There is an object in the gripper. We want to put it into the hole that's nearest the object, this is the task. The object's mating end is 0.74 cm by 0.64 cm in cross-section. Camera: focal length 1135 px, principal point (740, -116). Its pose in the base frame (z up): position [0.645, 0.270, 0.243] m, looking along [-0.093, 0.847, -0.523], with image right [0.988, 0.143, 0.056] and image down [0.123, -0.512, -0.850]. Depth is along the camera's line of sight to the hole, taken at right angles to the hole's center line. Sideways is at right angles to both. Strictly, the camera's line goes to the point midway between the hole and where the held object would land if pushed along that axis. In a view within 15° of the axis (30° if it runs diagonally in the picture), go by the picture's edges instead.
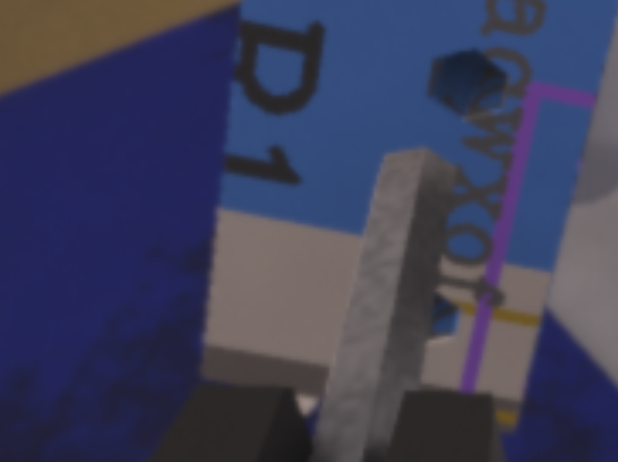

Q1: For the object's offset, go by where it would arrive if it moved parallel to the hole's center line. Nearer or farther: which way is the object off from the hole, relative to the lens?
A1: Farther
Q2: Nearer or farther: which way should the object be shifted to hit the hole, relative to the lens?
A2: Nearer
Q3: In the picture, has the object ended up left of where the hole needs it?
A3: Yes
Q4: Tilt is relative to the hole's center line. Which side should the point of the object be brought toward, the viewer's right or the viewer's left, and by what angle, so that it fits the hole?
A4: The viewer's right, 8°
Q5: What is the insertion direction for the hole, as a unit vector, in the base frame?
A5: [-0.15, 0.98, -0.17]
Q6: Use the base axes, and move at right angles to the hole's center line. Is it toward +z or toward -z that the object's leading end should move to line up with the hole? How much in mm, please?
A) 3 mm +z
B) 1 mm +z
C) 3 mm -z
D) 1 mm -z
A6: A
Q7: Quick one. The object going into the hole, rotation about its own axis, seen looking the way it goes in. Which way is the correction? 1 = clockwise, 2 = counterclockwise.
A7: 2
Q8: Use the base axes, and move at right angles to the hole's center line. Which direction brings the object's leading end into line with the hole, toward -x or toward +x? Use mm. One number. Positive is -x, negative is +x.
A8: -2
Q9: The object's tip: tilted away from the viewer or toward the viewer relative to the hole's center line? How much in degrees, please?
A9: 9 degrees toward
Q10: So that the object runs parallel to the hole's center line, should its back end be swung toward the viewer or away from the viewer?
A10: toward
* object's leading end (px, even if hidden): (417, 171)
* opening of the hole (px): (468, 85)
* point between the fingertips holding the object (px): (365, 431)
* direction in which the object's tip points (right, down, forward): [-0.08, -0.55, 0.83]
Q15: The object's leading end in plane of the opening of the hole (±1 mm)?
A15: no
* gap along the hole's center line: 10 mm
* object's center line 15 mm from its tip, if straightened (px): (370, 287)
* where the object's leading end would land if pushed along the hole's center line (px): (442, 109)
